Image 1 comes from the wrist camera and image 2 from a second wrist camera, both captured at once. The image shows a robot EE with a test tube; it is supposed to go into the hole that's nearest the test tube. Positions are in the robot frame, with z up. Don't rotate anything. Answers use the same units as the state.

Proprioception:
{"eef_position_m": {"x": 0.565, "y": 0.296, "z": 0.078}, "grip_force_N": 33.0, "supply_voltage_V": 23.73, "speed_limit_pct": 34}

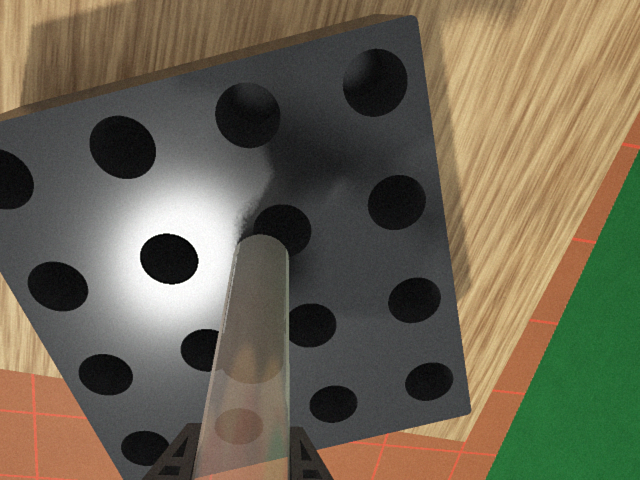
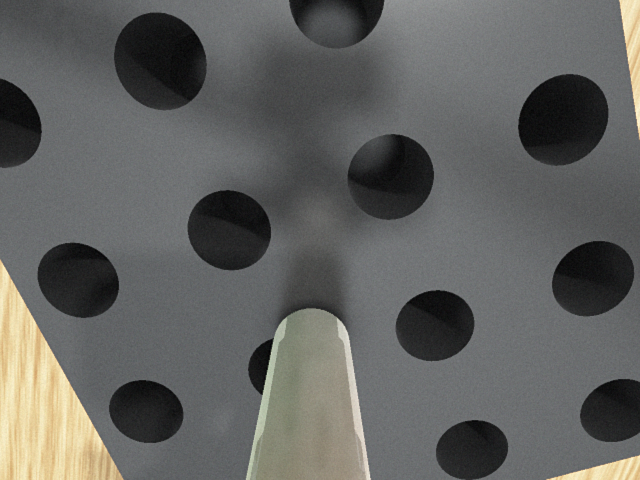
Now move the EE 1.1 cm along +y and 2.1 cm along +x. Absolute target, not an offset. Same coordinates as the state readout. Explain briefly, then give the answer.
Now at {"x": 0.565, "y": 0.296, "z": 0.078}
Move by {"x": 0.021, "y": 0.011, "z": 0.000}
x: 0.565 + 0.021 = 0.586
y: 0.296 + 0.011 = 0.307
z: 0.078 + 0.000 = 0.078
So: {"x": 0.586, "y": 0.307, "z": 0.078}
